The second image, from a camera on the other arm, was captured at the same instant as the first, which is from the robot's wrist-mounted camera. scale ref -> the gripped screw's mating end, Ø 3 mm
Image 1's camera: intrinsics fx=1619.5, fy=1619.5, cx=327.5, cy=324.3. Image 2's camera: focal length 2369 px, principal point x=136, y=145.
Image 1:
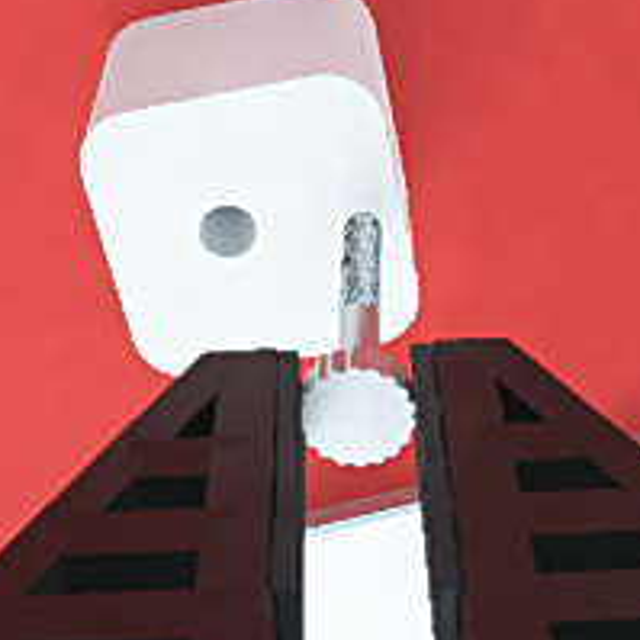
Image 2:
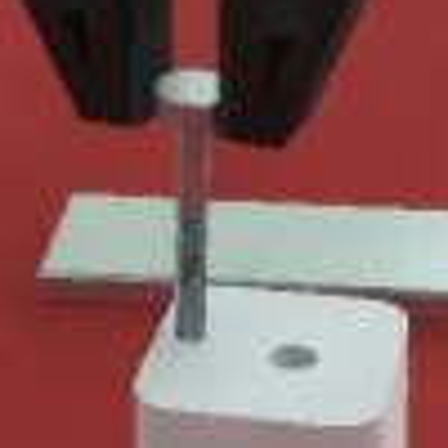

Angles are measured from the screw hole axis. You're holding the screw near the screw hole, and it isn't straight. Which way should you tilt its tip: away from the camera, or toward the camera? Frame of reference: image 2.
toward

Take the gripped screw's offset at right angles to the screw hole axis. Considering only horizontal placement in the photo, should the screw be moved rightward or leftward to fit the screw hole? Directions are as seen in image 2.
It should be moved rightward.

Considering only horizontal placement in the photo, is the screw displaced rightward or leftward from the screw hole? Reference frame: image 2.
It's displaced leftward.

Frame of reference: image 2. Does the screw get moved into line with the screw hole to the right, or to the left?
right

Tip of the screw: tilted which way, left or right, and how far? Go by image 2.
2° to the left

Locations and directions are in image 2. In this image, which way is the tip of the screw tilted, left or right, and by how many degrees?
Left, 2 degrees

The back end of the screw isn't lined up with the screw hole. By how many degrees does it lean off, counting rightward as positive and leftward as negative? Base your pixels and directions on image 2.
+2°

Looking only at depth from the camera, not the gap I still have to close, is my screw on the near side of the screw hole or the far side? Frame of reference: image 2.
It's on the far side.

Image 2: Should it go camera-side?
Yes.

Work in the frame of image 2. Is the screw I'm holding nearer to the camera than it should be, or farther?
It's farther than it should be.
